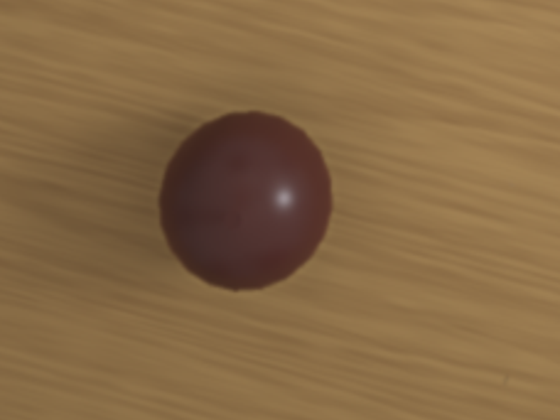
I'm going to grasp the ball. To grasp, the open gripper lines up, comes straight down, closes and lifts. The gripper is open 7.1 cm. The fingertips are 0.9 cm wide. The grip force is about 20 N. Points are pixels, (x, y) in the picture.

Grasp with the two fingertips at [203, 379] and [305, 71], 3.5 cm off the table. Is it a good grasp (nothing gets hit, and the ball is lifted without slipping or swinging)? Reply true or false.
false
